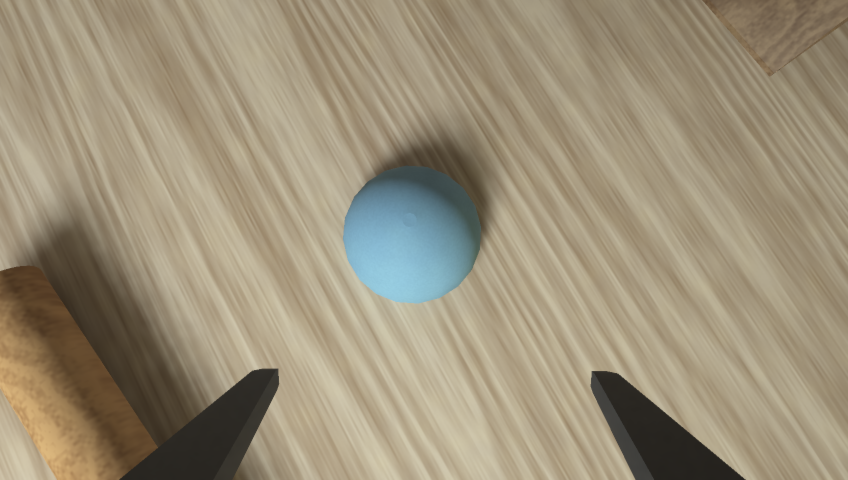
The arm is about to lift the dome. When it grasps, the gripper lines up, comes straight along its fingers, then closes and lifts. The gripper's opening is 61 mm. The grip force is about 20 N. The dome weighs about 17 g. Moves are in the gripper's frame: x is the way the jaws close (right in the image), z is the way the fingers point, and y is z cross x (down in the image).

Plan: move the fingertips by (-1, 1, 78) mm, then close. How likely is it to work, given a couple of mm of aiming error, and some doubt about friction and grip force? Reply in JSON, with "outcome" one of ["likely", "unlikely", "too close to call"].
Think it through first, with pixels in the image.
Open fingertips: (335, 264) and (527, 265)
Their height above the table: 16 mm
Way in: clear.
The fingers overlap it by 4 mm from their tips.
They meet a corner or a slope.
That's too steep for friction to hold.
Answer: {"outcome": "unlikely"}

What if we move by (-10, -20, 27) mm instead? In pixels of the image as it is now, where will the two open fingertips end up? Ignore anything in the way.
(261, 243) and (526, 244)

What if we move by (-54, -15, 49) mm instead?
(117, 237) and (344, 238)

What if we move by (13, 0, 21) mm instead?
(357, 333) and (624, 335)
